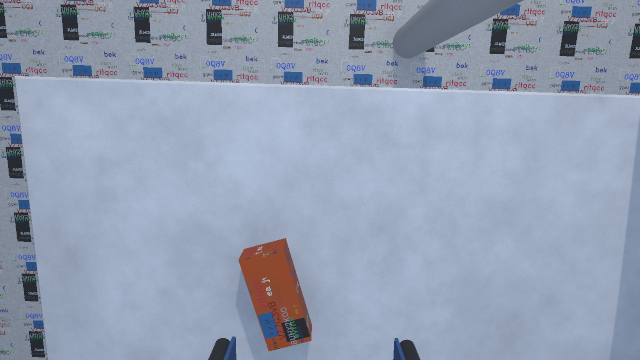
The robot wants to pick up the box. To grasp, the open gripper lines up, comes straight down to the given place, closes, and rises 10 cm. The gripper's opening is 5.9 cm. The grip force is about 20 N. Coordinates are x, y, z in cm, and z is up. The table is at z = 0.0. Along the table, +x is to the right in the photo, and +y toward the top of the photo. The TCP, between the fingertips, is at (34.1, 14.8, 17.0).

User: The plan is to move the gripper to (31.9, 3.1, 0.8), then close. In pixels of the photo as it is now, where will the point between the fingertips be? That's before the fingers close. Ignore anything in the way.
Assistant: (290, 358)

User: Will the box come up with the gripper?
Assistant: No
